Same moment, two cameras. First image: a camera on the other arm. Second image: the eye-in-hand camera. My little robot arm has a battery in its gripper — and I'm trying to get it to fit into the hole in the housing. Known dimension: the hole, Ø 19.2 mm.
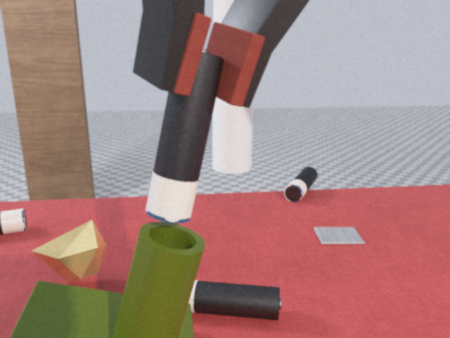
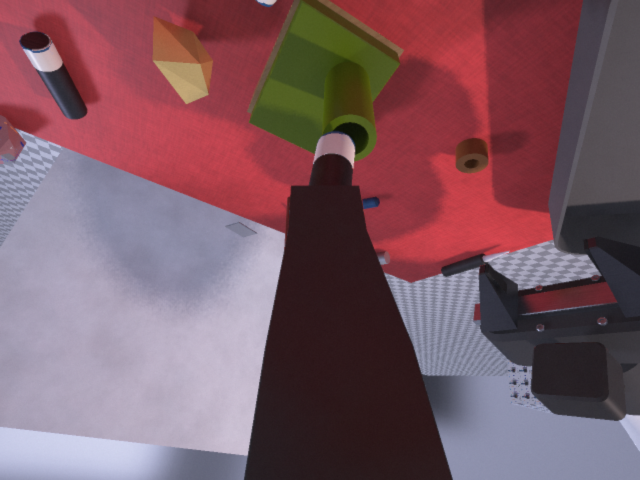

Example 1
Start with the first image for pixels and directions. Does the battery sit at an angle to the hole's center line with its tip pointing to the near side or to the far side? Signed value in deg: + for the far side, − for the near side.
-4
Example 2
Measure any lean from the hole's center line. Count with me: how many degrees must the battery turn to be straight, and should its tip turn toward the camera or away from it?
4 degrees, away from the camera.
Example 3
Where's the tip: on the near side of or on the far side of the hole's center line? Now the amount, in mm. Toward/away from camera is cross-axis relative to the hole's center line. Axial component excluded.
5.0 mm to the far side
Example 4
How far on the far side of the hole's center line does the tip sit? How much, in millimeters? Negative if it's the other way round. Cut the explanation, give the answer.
5.0
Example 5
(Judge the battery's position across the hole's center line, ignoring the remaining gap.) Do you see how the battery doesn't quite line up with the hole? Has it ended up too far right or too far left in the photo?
It's ended up too far left.
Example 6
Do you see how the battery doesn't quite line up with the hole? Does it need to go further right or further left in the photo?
It needs to go further right.
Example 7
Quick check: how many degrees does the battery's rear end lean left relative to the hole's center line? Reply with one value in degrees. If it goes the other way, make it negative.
3
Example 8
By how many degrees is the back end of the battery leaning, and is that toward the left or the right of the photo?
3°, toward the left.
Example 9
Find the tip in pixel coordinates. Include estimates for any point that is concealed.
[168, 215]
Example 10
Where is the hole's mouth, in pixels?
[172, 237]
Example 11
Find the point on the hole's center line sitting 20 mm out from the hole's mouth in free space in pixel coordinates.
[185, 191]
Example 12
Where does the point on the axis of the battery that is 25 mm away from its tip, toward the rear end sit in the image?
[180, 155]
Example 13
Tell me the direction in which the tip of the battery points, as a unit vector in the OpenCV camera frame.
[-0.22, 0.96, 0.19]
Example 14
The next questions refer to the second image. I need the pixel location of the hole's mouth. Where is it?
[349, 139]
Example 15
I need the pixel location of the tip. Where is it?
[335, 147]
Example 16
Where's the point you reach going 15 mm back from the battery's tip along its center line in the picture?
[333, 167]
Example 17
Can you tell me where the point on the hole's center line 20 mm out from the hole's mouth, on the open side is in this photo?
[350, 165]
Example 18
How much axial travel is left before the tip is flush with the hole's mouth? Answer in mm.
6.4 mm
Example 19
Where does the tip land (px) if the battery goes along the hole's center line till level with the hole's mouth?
[335, 140]
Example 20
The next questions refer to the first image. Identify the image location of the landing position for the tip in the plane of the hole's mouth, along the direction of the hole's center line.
[164, 229]
